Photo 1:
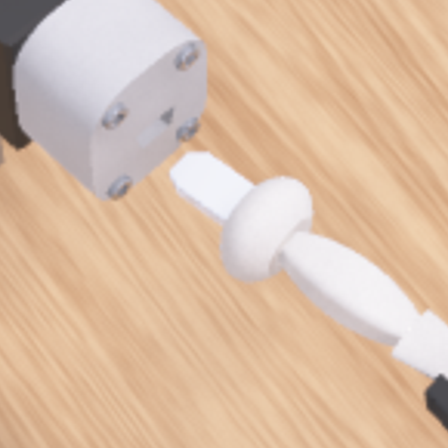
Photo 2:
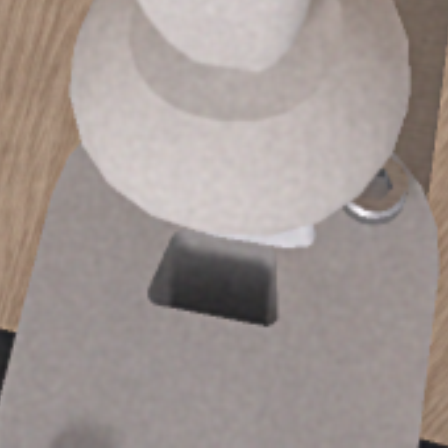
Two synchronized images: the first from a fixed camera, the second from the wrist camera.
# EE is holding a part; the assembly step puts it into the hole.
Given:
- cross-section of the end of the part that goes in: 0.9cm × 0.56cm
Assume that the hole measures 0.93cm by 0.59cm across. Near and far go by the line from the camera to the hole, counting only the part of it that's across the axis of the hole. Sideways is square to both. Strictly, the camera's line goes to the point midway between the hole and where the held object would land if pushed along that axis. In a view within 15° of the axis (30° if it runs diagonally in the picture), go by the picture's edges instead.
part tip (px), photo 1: (179, 166)
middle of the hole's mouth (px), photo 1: (155, 129)
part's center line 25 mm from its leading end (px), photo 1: (287, 244)
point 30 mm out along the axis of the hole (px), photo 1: (273, 233)
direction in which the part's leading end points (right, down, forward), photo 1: [-0.79, -0.53, 0.30]
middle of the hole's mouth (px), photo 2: (218, 275)
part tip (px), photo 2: (255, 217)
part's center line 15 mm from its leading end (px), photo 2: (244, 113)
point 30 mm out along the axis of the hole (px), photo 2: (240, 71)
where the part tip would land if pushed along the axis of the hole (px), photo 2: (248, 266)
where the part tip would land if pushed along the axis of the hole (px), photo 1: (147, 138)

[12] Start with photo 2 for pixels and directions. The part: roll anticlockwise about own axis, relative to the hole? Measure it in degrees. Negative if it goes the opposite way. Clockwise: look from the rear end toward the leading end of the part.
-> -1

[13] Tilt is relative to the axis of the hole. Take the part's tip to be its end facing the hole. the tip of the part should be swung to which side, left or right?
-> left

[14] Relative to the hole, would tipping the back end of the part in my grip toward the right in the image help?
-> Yes

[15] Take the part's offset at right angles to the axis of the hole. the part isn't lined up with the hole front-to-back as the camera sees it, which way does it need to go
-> forward, toward the camera

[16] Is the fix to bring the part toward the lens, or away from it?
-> Toward the lens, 1.0 mm.
